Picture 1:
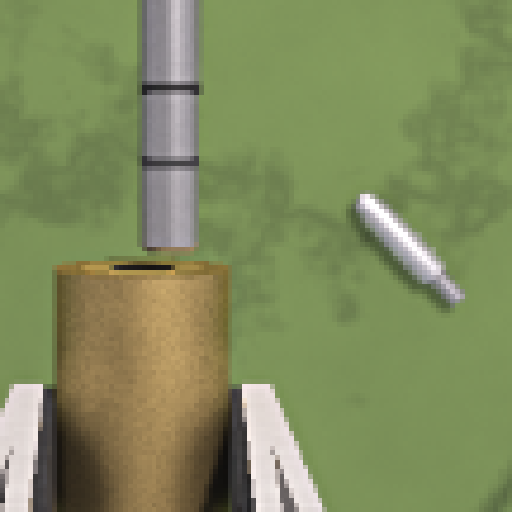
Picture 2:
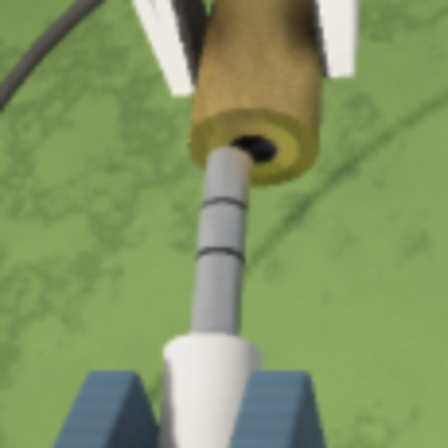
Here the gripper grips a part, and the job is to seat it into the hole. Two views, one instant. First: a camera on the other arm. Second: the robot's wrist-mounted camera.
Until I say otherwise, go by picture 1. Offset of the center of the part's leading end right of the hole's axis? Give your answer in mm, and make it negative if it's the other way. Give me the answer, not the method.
3
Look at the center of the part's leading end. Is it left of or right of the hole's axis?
right
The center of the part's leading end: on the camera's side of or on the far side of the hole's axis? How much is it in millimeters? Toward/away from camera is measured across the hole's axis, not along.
camera's side, 1 mm
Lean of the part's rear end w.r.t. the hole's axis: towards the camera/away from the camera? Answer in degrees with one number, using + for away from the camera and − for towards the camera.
0
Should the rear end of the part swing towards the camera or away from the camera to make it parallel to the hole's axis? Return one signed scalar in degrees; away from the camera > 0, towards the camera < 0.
0
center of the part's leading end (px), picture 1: (169, 252)
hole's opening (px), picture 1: (142, 267)
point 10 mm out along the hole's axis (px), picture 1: (142, 173)
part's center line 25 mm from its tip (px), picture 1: (169, 10)
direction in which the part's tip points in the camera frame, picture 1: [0.00, 0.99, 0.11]
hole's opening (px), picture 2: (253, 149)
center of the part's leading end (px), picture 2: (230, 155)
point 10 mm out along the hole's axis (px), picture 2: (248, 208)
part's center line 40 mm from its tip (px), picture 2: (210, 432)
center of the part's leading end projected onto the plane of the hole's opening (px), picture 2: (231, 145)
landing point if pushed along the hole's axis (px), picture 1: (169, 269)
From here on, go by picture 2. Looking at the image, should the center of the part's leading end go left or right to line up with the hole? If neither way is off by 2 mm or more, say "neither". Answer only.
right
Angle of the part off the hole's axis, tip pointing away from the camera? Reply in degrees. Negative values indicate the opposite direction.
0
